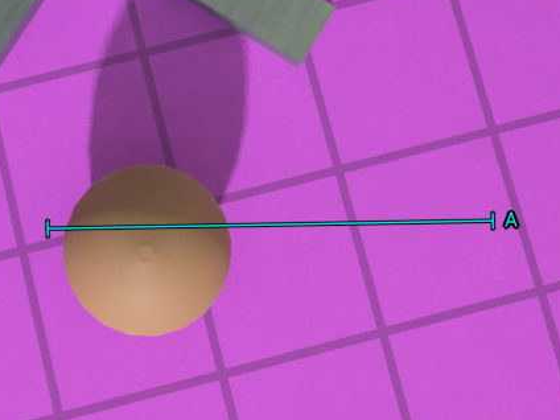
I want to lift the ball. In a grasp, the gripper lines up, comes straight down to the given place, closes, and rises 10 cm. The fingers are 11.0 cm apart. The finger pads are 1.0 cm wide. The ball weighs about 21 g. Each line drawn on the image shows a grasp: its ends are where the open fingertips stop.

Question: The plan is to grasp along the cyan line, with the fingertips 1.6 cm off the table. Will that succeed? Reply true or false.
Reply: true
